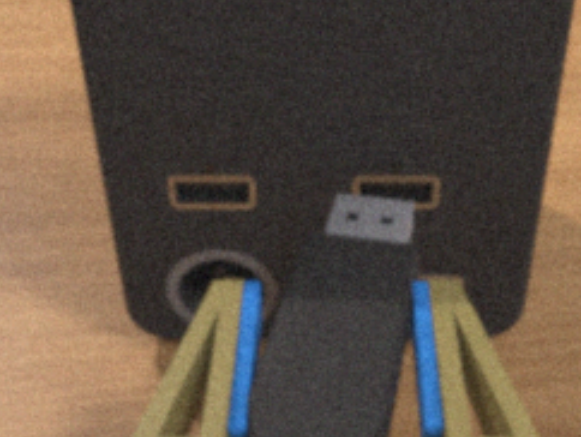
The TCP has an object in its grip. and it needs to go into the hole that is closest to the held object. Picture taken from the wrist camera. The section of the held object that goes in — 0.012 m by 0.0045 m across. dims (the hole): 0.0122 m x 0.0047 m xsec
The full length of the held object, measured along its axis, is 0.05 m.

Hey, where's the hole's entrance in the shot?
(396, 192)

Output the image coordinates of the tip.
(375, 208)

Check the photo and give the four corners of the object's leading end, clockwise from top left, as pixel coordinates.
(337, 192), (414, 201), (412, 224), (337, 216)

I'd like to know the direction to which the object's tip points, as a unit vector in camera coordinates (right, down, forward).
[0.19, -0.55, 0.82]

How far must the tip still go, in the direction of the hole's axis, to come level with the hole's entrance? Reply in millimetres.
7.2 mm

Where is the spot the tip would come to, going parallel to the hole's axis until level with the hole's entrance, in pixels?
(373, 180)

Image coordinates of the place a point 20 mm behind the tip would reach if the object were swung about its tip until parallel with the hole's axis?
(379, 299)

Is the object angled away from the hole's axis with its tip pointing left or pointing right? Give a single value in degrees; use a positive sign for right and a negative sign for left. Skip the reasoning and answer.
11

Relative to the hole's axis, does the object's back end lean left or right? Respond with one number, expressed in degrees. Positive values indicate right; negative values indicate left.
-11

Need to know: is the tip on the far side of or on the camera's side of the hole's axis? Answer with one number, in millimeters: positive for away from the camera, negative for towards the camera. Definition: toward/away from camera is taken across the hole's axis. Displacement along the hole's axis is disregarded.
-2.6

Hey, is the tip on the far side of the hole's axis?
No

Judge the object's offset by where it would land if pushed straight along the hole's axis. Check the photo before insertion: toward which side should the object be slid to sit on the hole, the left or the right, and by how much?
The right, 3.5 mm

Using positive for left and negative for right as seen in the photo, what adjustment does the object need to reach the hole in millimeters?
-3.5 mm

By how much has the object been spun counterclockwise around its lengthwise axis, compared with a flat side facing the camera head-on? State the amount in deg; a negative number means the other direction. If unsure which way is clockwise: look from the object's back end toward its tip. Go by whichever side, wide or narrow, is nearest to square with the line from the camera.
11

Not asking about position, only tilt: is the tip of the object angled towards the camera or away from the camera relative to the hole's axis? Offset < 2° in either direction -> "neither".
Away
